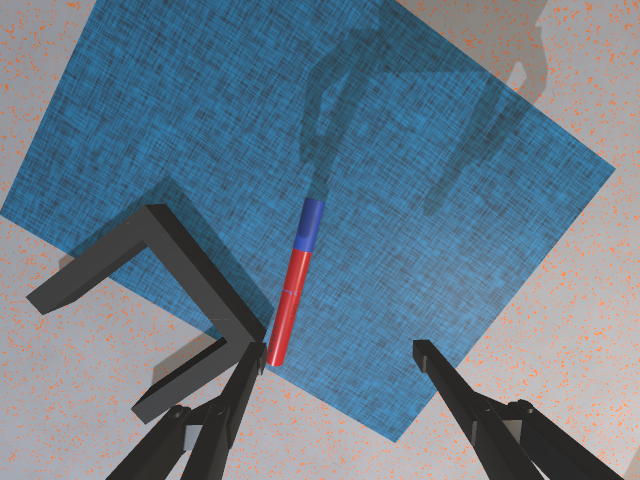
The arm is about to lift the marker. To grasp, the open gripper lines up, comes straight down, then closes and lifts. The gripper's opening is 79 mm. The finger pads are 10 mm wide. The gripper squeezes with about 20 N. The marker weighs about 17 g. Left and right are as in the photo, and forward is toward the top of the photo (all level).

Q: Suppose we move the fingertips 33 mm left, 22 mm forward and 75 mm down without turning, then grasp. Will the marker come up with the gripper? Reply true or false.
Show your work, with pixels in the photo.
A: Open fingertips: (244, 272) and (341, 271)
Their height above the table: 6 mm
Way in: clear.
The fingers overlap it by 10 mm from their tips.
Width at the pads: 17 mm
Once gripped, the pads press on it about 5° from head-on.
Weight: about 17 g
Center of mass: (293, 283), 10 mm horizontally from the middle of where it's gripped
The pads can hold that.
Answer: true
